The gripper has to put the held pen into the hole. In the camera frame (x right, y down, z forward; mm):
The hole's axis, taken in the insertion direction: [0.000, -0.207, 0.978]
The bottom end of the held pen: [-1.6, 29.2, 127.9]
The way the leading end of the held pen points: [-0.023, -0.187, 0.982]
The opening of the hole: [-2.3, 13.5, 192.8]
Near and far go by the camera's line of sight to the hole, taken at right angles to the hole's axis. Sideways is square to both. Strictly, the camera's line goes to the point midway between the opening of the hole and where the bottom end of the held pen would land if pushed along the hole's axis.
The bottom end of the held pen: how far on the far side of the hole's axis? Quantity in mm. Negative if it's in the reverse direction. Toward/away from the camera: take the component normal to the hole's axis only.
1.9
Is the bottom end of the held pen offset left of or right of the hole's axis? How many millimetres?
Right, 0.8 mm
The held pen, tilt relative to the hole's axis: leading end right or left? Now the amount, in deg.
Left, 1°
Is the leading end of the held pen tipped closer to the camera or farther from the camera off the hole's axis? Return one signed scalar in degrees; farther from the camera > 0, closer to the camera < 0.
1
